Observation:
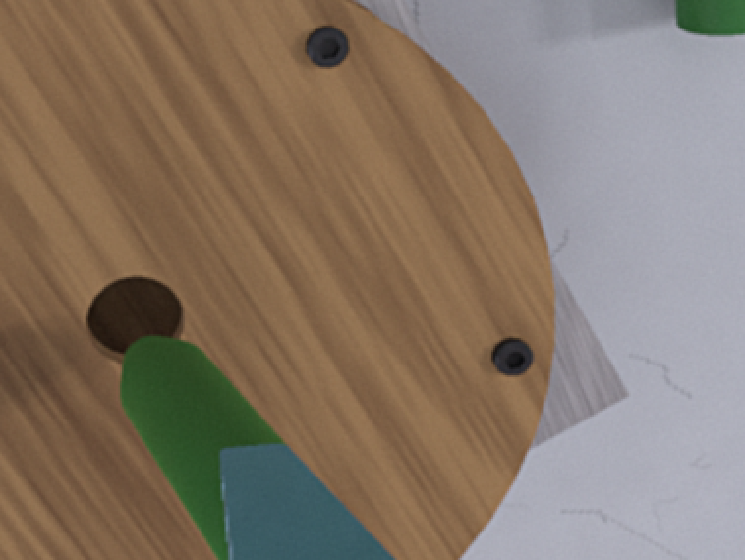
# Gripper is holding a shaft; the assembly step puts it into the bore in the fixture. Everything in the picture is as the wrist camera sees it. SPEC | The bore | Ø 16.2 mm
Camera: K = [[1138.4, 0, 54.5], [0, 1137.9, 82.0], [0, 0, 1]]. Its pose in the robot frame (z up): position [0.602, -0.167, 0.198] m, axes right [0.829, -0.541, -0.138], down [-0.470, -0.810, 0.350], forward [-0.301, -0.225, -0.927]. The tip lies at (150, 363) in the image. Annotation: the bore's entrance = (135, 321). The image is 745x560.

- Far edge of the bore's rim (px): (143, 364)
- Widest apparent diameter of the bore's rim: 98 px
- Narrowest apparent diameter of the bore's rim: 88 px
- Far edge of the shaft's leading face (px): (156, 390)
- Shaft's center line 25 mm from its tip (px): (204, 434)
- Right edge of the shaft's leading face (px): (178, 356)
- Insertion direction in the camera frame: [-0.02, -0.26, 0.97]
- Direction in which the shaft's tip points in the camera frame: [-0.21, -0.14, 0.97]
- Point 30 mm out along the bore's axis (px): (153, 420)
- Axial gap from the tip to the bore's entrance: 11.9 mm
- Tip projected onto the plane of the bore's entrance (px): (143, 328)
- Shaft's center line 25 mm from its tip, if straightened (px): (168, 456)
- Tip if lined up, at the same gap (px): (142, 356)

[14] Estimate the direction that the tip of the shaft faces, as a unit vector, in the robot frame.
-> [-0.40, 0.01, -0.92]

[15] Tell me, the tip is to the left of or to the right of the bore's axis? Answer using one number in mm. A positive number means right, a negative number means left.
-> 1.1

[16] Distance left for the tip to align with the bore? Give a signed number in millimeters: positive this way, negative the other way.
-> 1.1

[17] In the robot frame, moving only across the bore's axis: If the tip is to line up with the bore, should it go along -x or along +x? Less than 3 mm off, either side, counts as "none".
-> none

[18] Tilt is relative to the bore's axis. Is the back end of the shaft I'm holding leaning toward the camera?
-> Yes.

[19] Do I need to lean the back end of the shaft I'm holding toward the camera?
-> No.

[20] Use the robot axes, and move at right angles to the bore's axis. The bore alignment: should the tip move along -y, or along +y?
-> +y

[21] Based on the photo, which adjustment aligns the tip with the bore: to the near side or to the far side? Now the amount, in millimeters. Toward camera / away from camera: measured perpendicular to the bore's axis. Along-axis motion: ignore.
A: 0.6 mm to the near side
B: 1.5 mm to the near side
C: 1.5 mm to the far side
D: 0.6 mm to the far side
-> B

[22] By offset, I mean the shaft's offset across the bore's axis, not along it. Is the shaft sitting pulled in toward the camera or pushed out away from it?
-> Pushed out away from the camera, 1.5 mm.

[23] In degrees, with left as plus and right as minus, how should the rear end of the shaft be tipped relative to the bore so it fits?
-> +12°

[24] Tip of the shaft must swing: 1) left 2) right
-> 2

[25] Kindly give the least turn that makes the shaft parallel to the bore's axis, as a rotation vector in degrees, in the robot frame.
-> [-1, -13, 0]
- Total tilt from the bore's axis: 13 deg
